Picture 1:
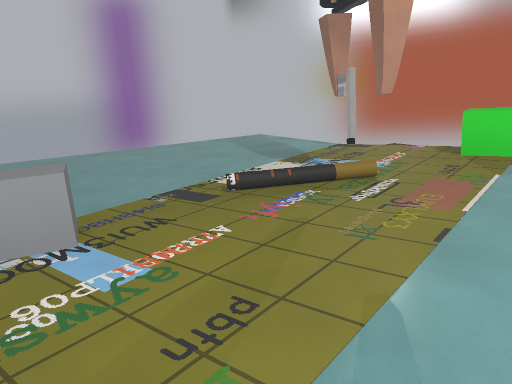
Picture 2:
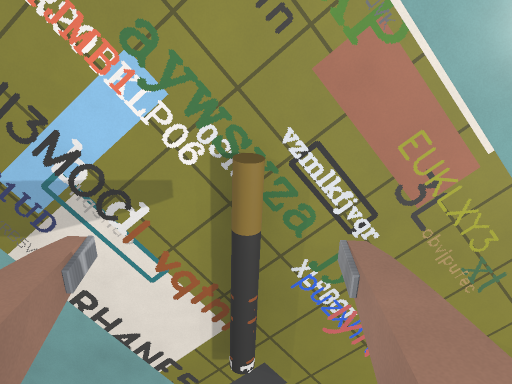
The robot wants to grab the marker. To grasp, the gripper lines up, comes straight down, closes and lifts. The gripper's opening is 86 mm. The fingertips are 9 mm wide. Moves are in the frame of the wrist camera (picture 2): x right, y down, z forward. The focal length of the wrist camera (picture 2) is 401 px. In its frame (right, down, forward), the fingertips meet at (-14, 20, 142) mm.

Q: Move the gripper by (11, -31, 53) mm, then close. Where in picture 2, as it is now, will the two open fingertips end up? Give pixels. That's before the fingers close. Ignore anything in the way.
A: (162, 167) and (338, 170)

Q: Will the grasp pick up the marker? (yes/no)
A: no

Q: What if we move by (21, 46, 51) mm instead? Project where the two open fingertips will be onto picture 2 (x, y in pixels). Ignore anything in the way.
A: (182, 326) and (361, 329)

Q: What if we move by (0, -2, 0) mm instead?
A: (96, 241) and (338, 245)

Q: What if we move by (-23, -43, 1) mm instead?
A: (33, 126) and (274, 130)

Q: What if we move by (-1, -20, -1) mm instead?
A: (93, 189) and (337, 193)
